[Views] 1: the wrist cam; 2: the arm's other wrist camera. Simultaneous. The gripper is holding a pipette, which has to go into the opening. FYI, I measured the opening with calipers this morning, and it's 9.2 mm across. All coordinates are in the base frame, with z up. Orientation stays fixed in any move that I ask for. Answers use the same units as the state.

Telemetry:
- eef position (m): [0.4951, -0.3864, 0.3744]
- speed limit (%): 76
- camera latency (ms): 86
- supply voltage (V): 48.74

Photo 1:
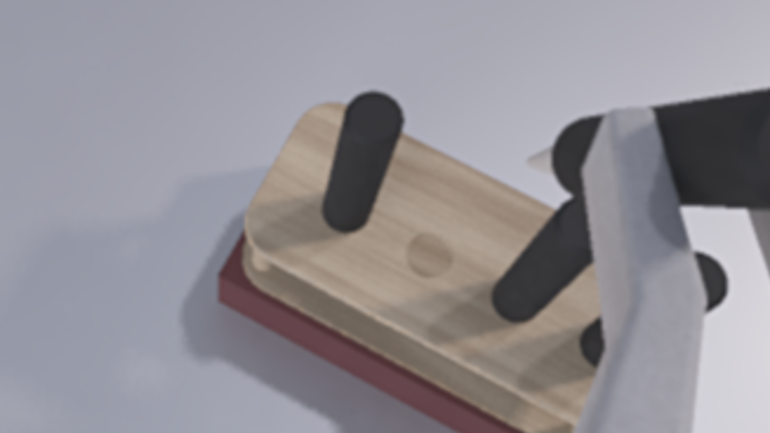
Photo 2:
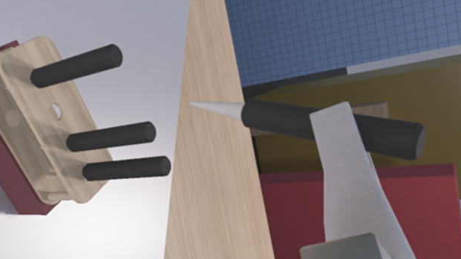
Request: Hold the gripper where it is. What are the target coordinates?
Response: [0.4951, -0.3864, 0.3744]
